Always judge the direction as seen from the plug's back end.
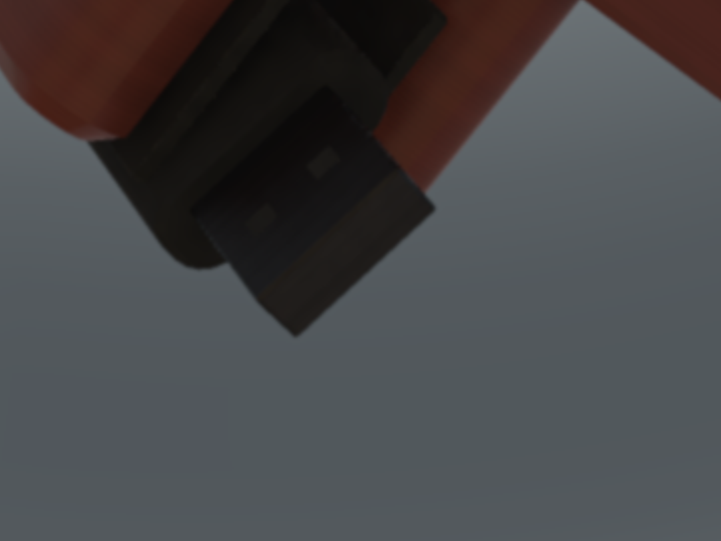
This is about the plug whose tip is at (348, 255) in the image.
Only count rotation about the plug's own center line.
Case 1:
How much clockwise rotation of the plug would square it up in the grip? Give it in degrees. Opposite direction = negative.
11
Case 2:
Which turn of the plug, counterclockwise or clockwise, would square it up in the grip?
clockwise
